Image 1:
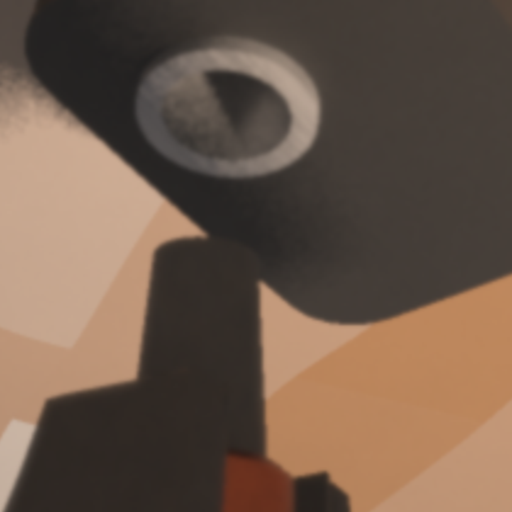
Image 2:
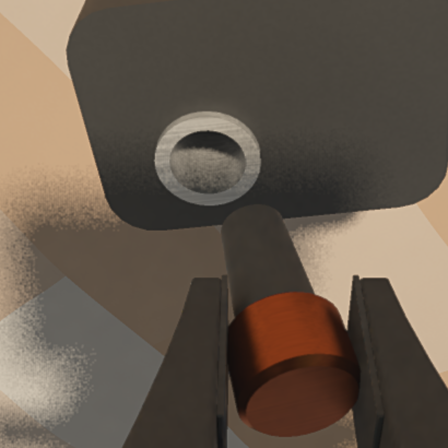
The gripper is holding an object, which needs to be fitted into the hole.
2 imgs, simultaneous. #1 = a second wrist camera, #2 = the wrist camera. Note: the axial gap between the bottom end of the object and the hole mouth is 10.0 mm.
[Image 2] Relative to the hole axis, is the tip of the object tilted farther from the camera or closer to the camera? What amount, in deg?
closer, 4°

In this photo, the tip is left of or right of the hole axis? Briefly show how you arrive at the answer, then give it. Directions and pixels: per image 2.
Tip at (252, 228), hole at (207, 163)
Gap along the axis ≈ 10.0 mm
Pushed straight in, it lands at (251, 190)
Its miss has a component of 44.8 px right
Scale that way ≈ 6.23 px/mm
Offset = 44.8 / 6.23 = 7.2 mm
Answer: right

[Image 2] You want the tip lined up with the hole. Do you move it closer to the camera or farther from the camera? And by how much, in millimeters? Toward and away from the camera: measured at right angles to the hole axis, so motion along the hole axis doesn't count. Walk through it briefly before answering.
Image 2: tip at (252, 228), hole at (207, 163)
Image 1: tip at (205, 259), hole at (226, 116)
Let g be the gap along the axis, d the offset away from image 2's camera, and s the offset to the right in image 2
s ≈ 7.2 mm
In image 2 it looks 9.5 mm out along the axis: 0.55 g + 0.83 d - 0.05 s = 9.5
In image 1 it looks -0.4 mm across the axis (right is positive): -0.84 d + 0.54 s = -0.4
Solving: g = 10.2 mm, d = 5.1 mm
Answer: closer, 5.1 mm

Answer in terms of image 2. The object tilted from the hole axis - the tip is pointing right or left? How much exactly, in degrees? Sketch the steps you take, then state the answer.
Tip at (252, 228)
30 mm back along its center line: (300, 393)
If it were straight, that would be at (254, 386)
The difference has a component of 47.0 px right
At about 8.31 px/mm, that's 47.0 / 8.31 = 5.7 mm
Its tail end leans asin(5.7 / 30) = 11° that way, so its tip points left
Answer: left, 11°
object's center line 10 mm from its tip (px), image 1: (201, 360)
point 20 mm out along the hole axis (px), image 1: (207, 293)
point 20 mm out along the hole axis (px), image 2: (201, 243)
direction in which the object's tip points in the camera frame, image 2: [-0.19, -0.62, 0.76]
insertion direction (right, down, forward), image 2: [0.00, -0.58, 0.82]
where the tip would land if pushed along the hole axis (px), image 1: (215, 178)
